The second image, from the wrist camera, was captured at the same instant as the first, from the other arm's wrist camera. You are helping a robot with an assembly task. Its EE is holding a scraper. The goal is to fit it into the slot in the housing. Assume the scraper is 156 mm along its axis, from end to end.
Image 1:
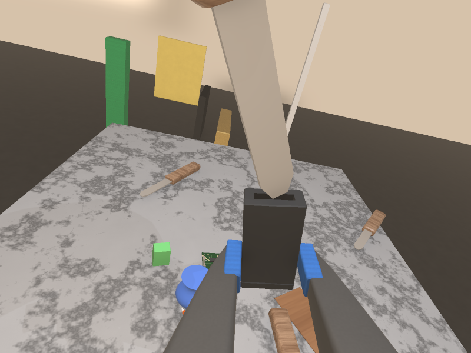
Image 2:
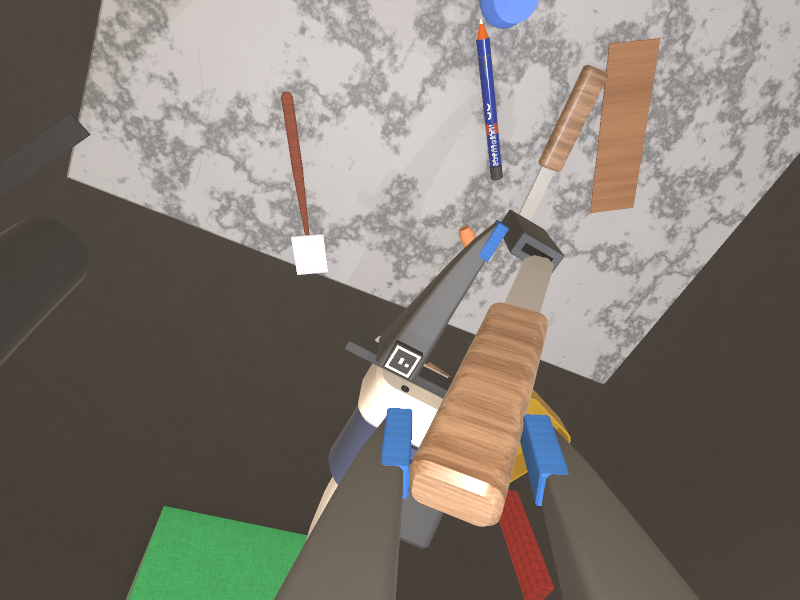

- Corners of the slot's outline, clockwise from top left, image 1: (253, 192), (293, 194), (295, 200), (253, 198)
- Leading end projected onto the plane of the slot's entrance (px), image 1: (279, 197)
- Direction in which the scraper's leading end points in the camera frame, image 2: [0.37, -0.41, 0.83]
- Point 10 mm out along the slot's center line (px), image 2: (541, 261)
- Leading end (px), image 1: (279, 194)
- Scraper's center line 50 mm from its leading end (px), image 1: (252, 70)
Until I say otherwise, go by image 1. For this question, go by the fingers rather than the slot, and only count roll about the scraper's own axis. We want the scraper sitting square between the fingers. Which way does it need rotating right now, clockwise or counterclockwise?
It needs rotating counterclockwise, by 6°.
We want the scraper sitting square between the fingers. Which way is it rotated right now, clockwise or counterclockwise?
Right now it's rotated clockwise, by 6°.
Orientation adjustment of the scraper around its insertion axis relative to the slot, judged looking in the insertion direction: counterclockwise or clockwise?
clockwise
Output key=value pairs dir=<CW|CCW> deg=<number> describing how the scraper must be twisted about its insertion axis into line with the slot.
dir=CW deg=22
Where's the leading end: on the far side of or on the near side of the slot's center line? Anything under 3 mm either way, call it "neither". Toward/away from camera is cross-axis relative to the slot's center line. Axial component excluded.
neither
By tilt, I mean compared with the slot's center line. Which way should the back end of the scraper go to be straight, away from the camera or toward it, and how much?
Away from the camera, 13 degrees.
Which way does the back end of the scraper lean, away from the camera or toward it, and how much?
Toward the camera, 13 degrees.
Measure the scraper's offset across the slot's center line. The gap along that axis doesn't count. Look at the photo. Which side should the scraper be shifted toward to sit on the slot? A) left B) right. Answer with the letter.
A
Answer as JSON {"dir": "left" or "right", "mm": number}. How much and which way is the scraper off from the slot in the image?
{"dir": "right", "mm": 2}
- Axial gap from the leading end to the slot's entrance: 1 mm
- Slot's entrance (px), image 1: (274, 196)
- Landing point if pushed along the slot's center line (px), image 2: (540, 256)
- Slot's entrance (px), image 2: (537, 254)
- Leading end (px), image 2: (540, 257)
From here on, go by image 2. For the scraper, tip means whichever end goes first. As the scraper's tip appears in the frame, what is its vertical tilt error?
Tip tilted up
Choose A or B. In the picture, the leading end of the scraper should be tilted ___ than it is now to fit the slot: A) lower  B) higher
A
